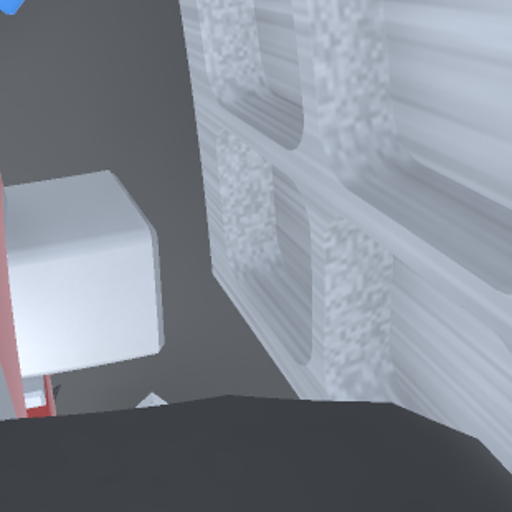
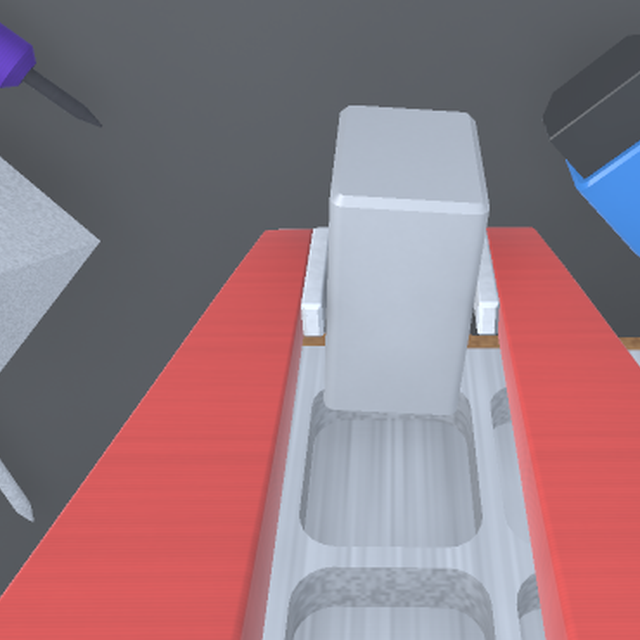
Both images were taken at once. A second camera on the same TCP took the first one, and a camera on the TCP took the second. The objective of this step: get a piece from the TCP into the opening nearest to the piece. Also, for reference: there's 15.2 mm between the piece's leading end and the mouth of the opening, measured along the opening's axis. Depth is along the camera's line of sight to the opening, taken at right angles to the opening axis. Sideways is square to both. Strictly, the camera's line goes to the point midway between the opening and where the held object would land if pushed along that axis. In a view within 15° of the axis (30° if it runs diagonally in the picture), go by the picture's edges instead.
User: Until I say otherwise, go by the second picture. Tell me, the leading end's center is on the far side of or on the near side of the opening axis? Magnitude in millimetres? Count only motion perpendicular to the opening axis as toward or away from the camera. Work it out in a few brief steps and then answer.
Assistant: The second picture: leading end at [390, 354], opening at [391, 456]
The first picture: leading end at [138, 254], opening at [260, 240]
Let g be the gap along the axis, d the offset away from the second picture's camera, and s the offset to the right in the second picture
s ≈ -0.4 mm
In the second picture it looks 14.0 mm out along the axis: 0.67 g + 0.74 d = 14.0
In the first picture it looks 15.9 mm out along the axis: 0.95 g + 0.27 d - 0.15 s = 15.9
Solving: g = 15.2 mm, d = 5.1 mm
Final answer: far side, 5.1 mm
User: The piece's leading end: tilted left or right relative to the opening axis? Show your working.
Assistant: Leading end at [390, 354]
30 mm back along its center line: [407, 176]
If it were straight, that would be at [394, 170]
The difference has a component of 12.3 px right
At about 8.12 px/mm, that's 12.3 / 8.12 = 1.5 mm
Its rear end leans asin(1.5 / 30) = 3° that way, so its leading end points left
Final answer: left
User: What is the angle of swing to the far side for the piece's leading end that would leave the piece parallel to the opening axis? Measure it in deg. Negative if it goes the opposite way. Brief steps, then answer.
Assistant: If it were straight, the piece would be seen about 49° from end-on
It's seen about 46° from end-on
Its rear end leans 49 - 46 = 3° to the near side, so its leading end points to the far side
Final answer: -3
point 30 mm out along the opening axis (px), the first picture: [30, 293]
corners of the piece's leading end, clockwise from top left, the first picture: [114, 173], [157, 232], [164, 346], [124, 270]
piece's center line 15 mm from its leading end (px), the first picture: [25, 274]
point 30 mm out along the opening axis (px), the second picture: [395, 294]
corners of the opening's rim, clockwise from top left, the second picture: [314, 382], [468, 384], [485, 547], [295, 545]
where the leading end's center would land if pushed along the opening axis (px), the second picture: [389, 430]
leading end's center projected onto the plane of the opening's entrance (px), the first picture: [246, 227]
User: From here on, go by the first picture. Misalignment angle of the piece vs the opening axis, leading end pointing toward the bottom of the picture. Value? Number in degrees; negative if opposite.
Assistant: 1
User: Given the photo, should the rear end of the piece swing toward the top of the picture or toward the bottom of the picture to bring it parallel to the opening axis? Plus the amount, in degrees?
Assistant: down, 1°
